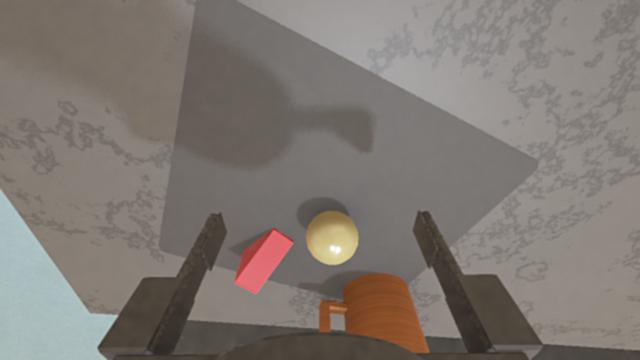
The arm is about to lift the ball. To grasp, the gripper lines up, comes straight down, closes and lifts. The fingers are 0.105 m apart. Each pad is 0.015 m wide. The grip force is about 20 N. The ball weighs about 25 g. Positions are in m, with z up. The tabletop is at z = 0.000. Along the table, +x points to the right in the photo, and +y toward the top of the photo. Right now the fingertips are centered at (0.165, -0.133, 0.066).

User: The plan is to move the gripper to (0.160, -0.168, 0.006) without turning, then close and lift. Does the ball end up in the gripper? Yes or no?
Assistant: No

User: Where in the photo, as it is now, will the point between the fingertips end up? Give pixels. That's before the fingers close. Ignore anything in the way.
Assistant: (312, 202)

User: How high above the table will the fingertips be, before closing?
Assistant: 0.006 m

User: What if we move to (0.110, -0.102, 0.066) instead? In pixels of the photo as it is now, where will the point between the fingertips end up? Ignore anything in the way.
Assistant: (203, 174)

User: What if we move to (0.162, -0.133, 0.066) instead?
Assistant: (312, 221)
